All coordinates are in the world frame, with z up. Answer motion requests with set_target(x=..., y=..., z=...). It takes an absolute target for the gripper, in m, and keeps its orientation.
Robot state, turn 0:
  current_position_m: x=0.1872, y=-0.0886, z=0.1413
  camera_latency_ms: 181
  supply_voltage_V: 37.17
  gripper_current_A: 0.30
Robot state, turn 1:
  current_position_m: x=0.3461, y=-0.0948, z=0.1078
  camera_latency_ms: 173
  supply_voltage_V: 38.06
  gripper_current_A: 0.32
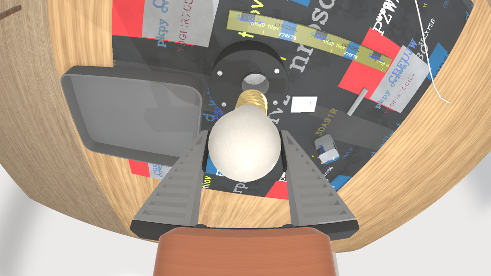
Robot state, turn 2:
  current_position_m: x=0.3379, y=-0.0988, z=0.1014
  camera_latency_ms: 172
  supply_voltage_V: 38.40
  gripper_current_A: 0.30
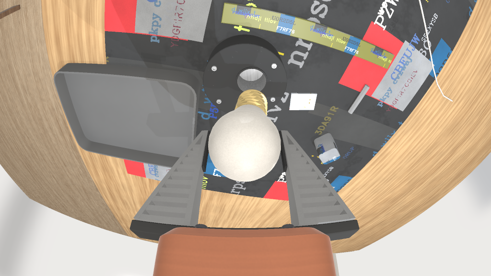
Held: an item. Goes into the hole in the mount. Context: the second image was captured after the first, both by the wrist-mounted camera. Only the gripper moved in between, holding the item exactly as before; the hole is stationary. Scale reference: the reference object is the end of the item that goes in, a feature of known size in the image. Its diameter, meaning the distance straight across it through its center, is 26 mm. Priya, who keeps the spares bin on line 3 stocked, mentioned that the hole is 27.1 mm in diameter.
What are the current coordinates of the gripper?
x=0.3379, y=-0.0988, z=0.1014

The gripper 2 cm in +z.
set_target(x=0.3379, y=-0.0988, z=0.1214)

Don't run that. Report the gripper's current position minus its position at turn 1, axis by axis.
x=-0.0082, y=-0.0040, z=-0.0064

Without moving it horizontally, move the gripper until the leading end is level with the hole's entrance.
set_target(x=0.3379, y=-0.0988, z=0.0752)
